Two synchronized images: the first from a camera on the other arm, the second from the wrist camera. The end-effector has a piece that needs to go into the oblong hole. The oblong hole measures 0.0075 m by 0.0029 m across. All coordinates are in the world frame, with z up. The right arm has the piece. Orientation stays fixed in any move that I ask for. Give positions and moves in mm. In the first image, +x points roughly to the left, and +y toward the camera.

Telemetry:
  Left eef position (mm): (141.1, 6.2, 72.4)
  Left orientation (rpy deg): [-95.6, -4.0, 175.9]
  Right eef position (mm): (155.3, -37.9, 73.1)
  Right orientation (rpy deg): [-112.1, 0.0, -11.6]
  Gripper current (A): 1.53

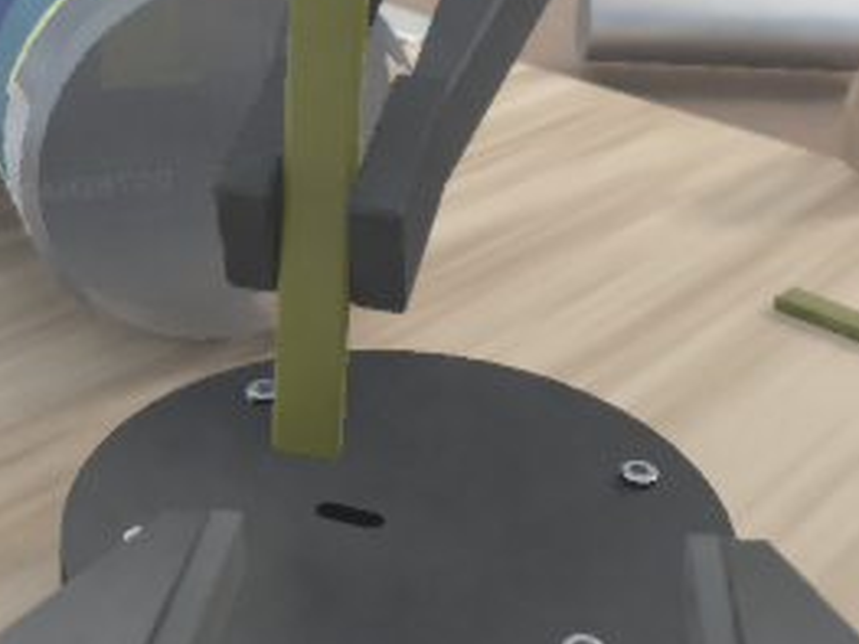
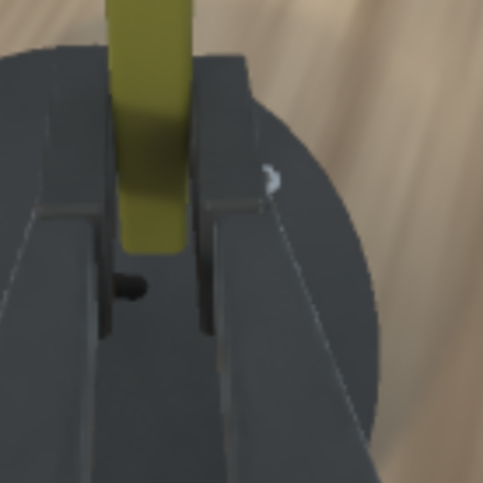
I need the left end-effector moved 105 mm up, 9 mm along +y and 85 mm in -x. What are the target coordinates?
(56.1, 15.2, 177.4)
